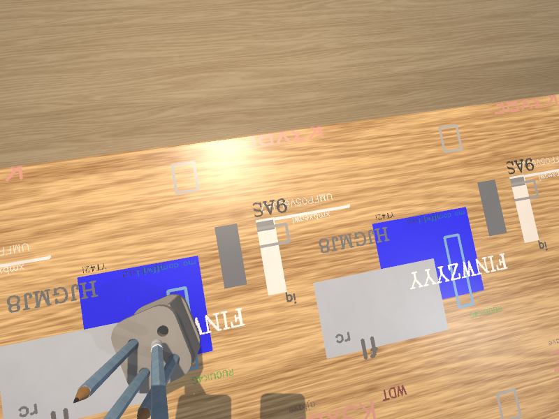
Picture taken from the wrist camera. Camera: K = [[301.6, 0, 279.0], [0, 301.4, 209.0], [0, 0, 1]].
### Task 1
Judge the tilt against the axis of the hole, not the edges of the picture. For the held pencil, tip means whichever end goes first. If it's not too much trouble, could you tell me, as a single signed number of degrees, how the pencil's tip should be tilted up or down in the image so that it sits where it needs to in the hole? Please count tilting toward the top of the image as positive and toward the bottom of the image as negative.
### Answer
-2°
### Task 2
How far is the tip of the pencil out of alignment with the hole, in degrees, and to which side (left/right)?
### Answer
16 degrees, left
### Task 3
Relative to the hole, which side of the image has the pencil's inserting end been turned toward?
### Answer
Left
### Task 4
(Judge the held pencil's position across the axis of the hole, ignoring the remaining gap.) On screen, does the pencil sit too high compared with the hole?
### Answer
No
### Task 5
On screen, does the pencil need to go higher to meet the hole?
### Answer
Yes
